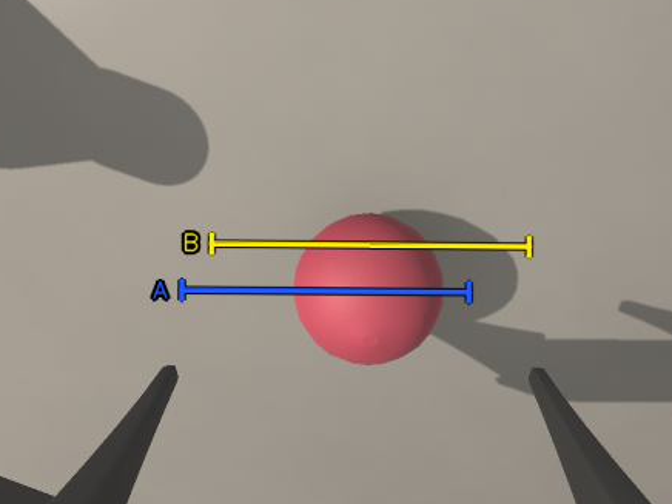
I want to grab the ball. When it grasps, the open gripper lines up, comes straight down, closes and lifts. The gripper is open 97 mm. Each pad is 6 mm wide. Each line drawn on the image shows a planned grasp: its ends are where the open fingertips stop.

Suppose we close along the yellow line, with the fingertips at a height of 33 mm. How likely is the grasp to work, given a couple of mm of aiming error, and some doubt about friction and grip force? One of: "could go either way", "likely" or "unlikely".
unlikely
